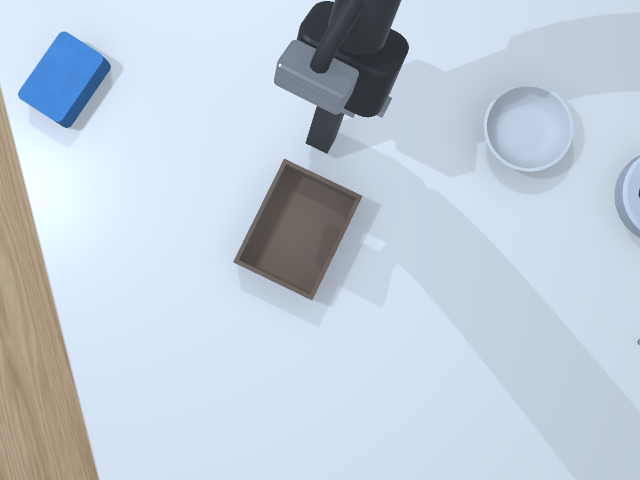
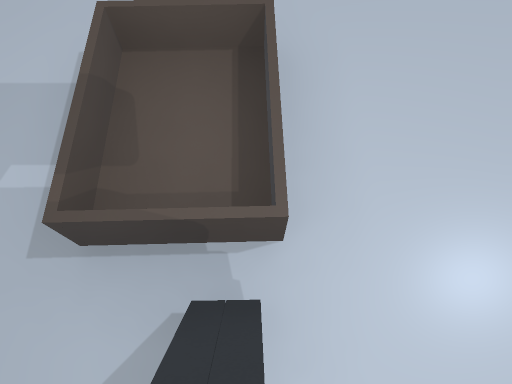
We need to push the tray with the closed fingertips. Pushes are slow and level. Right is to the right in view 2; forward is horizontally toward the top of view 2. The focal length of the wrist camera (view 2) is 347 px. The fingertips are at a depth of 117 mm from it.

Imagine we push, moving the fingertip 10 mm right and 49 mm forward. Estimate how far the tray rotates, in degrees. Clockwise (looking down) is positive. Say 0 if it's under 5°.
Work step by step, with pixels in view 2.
The push goes from [226, 326] to [256, 193].
In view 2, it goes mostly up.
The center of mass is at [185, 118].
The push's line passes right of the center of mass.
Pushing up, right of the center of mass, turns it counterclockwise.
Answer: -11

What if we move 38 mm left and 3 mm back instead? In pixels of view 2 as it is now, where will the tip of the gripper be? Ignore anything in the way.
[112, 337]
